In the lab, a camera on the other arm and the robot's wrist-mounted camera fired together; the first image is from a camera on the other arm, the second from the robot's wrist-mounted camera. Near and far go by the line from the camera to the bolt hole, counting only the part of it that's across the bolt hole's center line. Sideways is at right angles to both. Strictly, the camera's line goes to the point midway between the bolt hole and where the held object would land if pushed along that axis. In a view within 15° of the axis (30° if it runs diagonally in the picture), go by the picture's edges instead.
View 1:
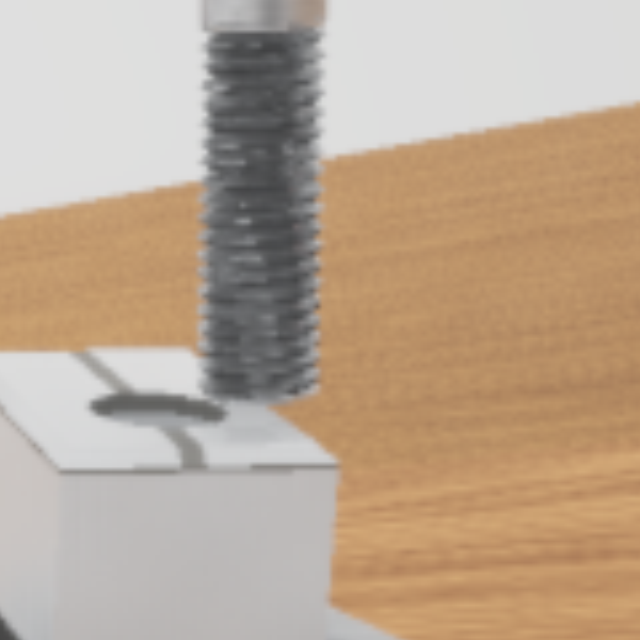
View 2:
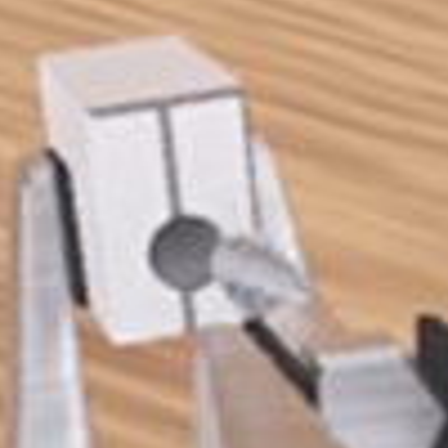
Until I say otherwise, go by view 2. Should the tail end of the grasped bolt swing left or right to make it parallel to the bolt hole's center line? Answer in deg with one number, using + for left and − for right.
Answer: -3

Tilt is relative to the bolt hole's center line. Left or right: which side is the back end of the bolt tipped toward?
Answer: Left

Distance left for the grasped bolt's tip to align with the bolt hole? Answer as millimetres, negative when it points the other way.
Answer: 6.3

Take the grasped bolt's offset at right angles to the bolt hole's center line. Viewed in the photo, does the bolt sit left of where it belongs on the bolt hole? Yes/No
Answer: No

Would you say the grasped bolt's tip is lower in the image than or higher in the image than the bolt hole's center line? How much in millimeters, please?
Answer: 0.7 mm lower
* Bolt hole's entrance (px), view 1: (157, 409)
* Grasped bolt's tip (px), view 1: (256, 391)
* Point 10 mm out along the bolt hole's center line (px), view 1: (164, 268)
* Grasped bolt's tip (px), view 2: (247, 263)
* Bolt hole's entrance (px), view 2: (187, 252)
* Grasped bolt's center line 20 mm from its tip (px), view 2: (290, 320)
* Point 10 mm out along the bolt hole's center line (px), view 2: (208, 279)
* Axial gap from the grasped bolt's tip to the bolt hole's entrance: 1.6 mm
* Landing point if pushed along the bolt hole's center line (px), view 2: (244, 259)
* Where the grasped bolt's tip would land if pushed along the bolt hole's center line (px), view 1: (255, 414)
